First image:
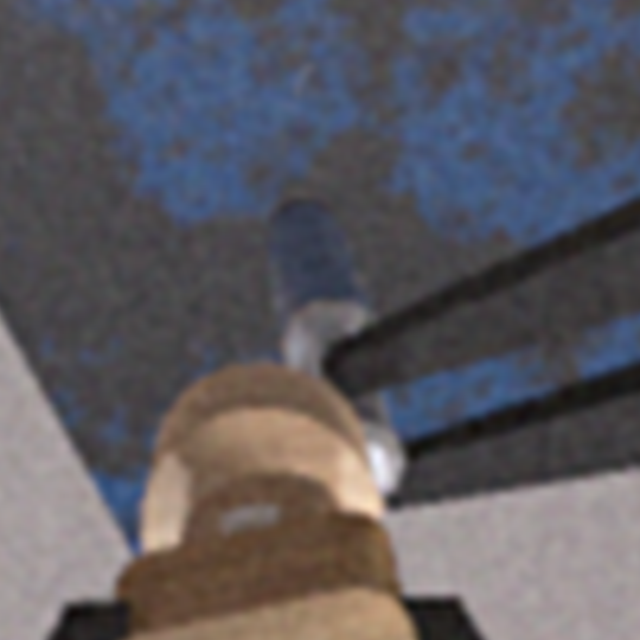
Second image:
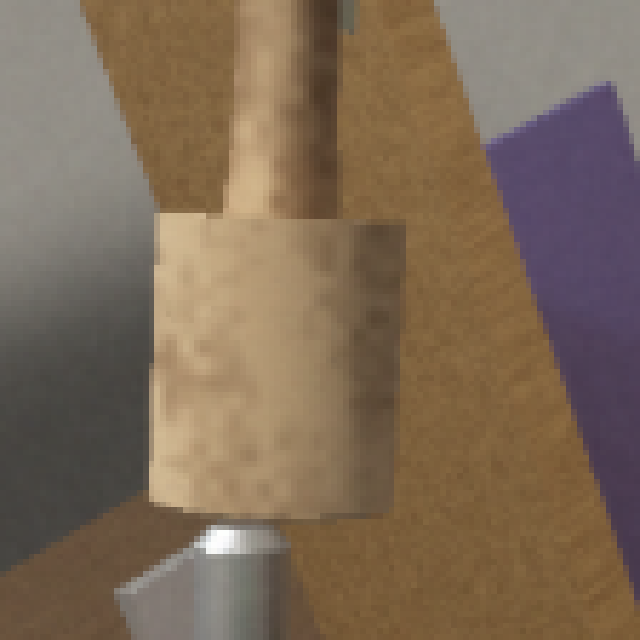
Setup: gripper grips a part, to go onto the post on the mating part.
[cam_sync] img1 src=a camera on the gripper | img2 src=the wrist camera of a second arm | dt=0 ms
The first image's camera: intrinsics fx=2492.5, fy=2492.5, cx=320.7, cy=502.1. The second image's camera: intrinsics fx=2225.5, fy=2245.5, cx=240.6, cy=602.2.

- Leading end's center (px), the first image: (261, 468)
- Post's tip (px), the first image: (361, 466)
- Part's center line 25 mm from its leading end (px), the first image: (262, 536)
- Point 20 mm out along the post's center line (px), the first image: (376, 525)
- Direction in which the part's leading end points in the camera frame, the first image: [-0.03, -0.23, 0.97]
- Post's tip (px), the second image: (242, 526)
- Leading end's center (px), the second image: (270, 504)
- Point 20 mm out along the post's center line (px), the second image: (244, 251)
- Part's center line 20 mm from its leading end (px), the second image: (280, 242)
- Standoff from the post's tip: 0.4 mm
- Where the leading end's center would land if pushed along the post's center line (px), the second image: (270, 509)
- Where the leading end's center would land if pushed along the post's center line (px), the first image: (261, 467)
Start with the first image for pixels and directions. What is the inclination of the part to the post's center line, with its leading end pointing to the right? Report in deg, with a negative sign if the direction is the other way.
+1
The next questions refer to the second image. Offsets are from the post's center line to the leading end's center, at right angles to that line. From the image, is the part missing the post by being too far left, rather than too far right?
No
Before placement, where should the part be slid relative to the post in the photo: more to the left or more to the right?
It should be slid more to the left.
